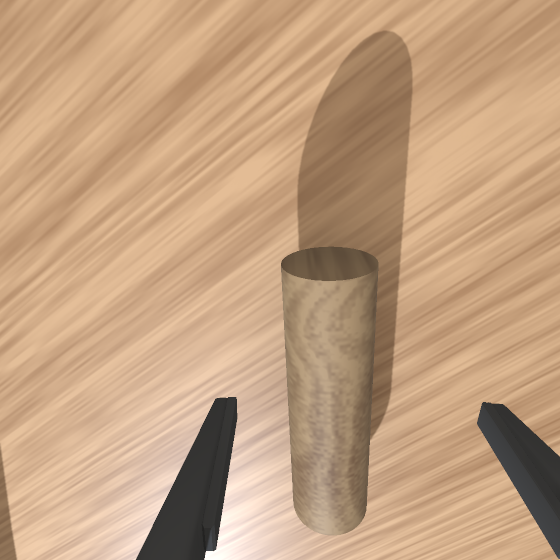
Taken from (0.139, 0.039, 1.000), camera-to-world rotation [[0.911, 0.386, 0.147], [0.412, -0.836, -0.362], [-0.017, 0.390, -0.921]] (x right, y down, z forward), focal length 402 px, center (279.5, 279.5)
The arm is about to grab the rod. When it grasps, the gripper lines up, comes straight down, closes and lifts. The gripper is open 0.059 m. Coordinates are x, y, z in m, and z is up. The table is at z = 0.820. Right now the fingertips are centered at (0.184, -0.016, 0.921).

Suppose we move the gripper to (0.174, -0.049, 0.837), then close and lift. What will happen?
A finger hits the rod on the way in.

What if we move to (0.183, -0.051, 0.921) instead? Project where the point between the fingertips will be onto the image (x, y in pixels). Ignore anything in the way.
(296, 500)

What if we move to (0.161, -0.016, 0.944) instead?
(267, 455)
